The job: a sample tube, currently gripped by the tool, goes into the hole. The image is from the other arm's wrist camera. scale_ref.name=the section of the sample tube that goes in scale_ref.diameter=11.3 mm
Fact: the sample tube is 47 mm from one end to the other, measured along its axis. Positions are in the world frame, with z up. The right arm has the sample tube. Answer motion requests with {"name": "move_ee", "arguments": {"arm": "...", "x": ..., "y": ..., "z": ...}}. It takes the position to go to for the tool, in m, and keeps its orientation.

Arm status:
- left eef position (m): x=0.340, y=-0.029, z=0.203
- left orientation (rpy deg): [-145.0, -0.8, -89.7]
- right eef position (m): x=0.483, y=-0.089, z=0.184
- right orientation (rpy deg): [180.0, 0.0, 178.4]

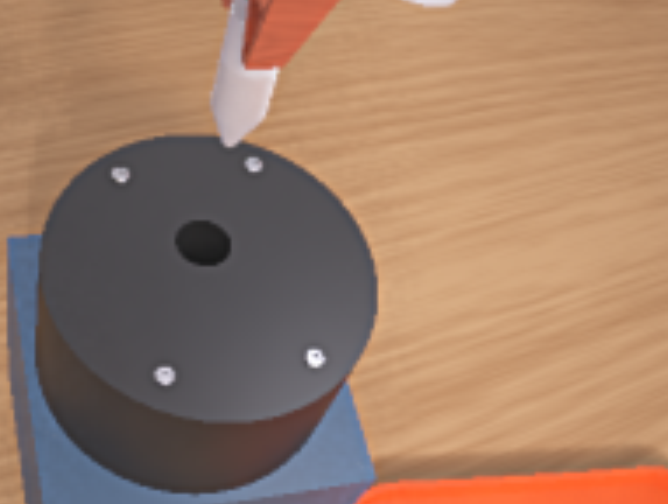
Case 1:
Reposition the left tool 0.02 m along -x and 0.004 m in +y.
{"name": "move_ee", "arguments": {"arm": "left", "x": 0.320, "y": -0.025, "z": 0.203}}
